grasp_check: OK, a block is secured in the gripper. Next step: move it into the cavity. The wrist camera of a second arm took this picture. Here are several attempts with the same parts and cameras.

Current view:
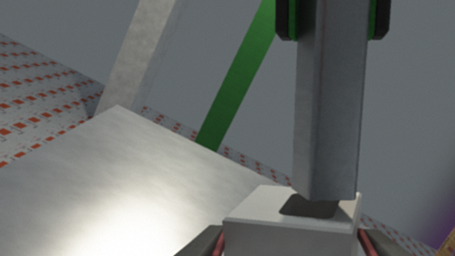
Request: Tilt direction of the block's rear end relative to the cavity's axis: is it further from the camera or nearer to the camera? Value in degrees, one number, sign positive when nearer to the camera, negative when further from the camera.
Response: -6
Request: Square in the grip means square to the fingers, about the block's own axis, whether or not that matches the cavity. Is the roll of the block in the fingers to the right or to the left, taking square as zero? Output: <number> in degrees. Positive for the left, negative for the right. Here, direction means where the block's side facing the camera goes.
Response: -22
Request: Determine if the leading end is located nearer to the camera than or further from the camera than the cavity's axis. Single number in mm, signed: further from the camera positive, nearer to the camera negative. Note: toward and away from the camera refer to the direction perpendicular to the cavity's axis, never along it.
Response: -0.3
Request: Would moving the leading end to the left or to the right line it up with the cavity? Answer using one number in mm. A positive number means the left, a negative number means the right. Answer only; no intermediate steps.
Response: 4.5
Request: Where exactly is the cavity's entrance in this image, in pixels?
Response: (310,204)
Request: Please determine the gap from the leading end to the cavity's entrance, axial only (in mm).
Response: 5.4

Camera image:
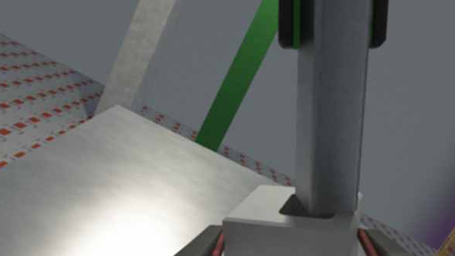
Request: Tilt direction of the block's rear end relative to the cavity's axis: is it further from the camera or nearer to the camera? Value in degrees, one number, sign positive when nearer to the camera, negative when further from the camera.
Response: 1
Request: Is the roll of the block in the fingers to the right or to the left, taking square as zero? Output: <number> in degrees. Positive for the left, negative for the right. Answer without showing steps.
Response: -12
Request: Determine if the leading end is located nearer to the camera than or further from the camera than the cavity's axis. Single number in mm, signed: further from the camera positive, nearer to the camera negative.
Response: 1.2
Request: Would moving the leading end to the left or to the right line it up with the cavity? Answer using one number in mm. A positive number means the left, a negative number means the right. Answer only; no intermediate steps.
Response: 5.7
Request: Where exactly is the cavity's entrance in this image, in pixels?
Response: (310,204)
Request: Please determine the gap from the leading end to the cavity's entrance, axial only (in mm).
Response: 1.5

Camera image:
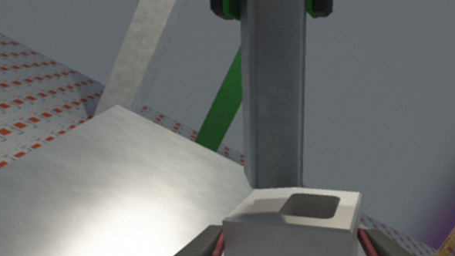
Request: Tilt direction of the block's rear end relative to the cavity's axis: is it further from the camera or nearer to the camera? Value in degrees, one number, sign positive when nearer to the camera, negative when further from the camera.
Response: 0
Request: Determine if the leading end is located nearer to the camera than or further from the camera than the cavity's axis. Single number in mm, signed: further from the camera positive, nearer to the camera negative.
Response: -3.5
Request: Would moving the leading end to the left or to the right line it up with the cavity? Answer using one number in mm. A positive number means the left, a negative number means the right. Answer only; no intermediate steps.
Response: -16.7
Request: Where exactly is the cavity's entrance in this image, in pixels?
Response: (310,204)
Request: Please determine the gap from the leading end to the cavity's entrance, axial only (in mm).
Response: 12.5

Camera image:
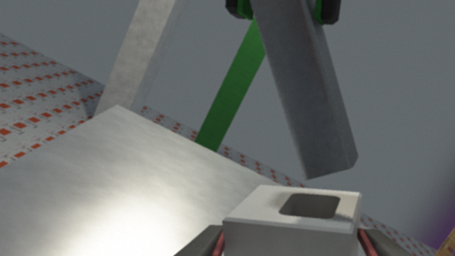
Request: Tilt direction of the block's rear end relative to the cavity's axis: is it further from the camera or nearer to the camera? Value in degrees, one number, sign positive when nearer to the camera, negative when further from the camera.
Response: -6
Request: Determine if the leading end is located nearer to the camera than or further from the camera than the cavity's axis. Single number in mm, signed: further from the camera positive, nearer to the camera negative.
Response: 3.7
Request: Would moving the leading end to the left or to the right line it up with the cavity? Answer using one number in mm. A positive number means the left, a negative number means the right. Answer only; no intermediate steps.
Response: 8.6
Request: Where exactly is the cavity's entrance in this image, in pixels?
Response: (310,204)
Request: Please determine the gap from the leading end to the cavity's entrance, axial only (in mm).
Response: 15.7

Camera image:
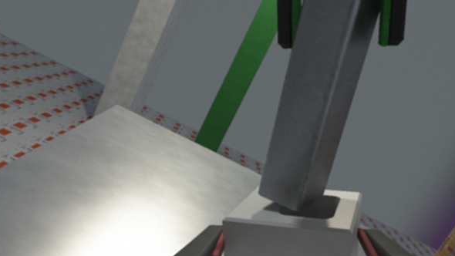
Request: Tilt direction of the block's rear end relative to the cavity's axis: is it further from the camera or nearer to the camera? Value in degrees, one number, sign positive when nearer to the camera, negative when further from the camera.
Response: 5
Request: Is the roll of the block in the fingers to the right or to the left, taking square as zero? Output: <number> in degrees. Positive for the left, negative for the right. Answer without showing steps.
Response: 21
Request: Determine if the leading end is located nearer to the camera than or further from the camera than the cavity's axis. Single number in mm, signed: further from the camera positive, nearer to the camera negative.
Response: 3.0
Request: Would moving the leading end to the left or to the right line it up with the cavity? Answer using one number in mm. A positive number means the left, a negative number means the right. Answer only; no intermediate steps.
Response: -8.4
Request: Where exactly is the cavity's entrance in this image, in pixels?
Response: (310,204)
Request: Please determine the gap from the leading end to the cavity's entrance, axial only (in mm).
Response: 3.6

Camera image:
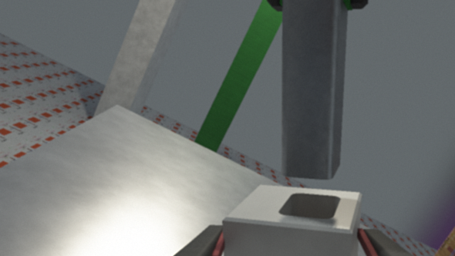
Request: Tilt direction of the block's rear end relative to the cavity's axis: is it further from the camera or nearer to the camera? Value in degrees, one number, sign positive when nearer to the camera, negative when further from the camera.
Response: 0
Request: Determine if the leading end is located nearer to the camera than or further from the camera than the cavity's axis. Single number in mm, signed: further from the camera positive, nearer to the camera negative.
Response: 0.0
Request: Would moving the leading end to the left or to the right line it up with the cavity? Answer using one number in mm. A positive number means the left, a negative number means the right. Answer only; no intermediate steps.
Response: 0.0
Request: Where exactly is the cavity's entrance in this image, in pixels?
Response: (310,204)
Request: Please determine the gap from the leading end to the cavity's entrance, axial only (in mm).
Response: 15.6

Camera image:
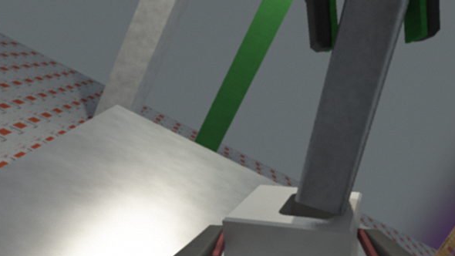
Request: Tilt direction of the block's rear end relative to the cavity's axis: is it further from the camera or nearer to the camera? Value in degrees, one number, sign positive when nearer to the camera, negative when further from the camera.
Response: 2
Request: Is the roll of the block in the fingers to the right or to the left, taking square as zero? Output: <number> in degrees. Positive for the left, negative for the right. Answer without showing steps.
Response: 23
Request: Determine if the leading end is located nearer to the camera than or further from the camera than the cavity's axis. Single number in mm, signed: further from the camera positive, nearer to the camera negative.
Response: -1.1
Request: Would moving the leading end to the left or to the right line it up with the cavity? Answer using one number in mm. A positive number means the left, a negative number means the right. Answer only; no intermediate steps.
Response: 5.3
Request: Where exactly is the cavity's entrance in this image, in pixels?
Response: (310,204)
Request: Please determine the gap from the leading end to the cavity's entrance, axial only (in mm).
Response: 3.6

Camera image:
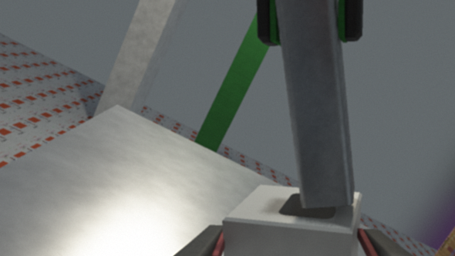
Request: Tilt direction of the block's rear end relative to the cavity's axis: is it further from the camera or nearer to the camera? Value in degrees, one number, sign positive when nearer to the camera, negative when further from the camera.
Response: -2
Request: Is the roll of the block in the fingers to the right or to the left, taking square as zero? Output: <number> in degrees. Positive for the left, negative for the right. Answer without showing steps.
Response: -4
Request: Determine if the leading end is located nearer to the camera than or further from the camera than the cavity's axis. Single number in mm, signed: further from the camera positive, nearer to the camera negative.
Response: -1.4
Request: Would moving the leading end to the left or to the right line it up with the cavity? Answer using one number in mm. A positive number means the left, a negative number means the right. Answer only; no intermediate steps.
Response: 7.6
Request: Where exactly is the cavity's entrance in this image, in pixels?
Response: (310,204)
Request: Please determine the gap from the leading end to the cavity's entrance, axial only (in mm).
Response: 4.3
